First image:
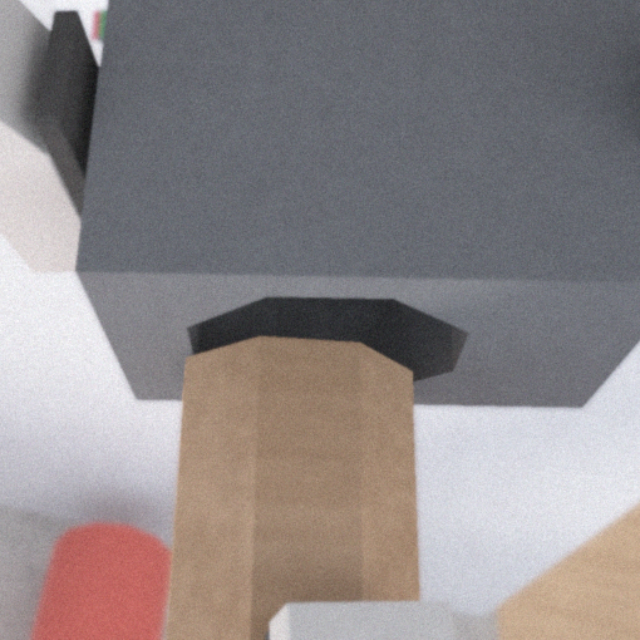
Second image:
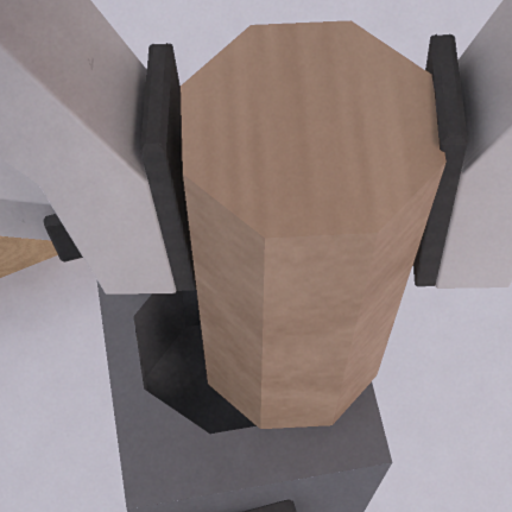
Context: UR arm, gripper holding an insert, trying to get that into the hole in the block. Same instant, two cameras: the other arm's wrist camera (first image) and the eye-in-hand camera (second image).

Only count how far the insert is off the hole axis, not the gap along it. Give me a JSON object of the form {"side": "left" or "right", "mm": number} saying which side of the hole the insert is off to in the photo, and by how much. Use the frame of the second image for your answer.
{"side": "right", "mm": 6.9}
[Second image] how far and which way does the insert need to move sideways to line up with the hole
6.9 mm left
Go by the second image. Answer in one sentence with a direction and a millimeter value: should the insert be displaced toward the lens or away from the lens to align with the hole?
It should be displaced 0.8 mm away from the lens.
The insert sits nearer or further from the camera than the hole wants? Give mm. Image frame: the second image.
Nearer, 0.8 mm.
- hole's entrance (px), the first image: [326, 350]
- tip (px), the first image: [294, 381]
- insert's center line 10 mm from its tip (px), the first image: [292, 490]
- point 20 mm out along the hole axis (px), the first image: [324, 594]
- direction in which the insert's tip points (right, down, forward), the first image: [0.01, -0.90, 0.44]
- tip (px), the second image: [290, 347]
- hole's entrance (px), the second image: [233, 337]
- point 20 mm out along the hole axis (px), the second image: [235, 260]
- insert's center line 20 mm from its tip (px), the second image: [297, 271]
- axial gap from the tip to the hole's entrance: 0.6 mm
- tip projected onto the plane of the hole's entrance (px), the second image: [289, 349]
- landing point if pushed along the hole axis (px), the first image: [295, 374]
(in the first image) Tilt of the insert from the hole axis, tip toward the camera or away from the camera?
away
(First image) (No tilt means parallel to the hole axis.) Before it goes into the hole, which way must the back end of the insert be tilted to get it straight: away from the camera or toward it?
The back end must be tilted 1.7° away from the camera.
